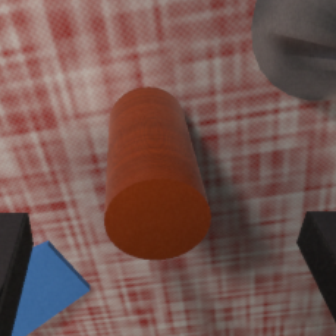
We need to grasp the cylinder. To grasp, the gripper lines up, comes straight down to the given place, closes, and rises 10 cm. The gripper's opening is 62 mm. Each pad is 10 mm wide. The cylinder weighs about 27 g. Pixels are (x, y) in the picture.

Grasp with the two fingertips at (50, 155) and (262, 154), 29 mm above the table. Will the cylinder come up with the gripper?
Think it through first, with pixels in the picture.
Way in: clear.
The fingers overlap it by 25 mm from their tips.
Width at the pads: 26 mm
Once gripped, the pads press on it head-on.
Weight: about 27 g
Center of mass: (151, 163), 4 mm horizontally from the middle of where it's gripped
The pads can hold that.
Answer: Yes.
